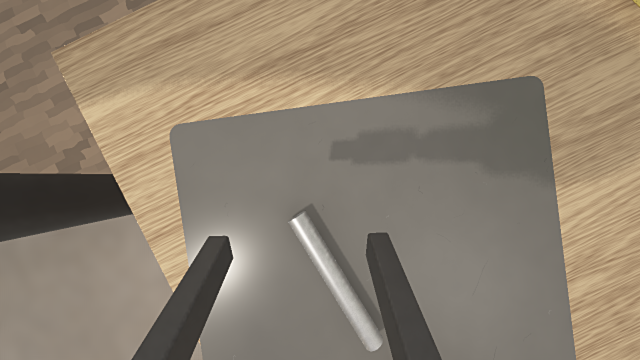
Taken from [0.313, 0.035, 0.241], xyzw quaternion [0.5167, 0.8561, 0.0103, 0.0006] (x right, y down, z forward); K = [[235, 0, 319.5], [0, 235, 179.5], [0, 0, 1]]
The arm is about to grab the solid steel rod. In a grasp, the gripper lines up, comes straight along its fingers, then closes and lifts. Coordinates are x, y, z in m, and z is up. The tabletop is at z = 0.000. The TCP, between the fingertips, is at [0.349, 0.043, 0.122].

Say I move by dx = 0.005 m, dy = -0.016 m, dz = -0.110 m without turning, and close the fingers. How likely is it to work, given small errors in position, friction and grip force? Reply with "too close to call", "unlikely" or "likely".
unlikely
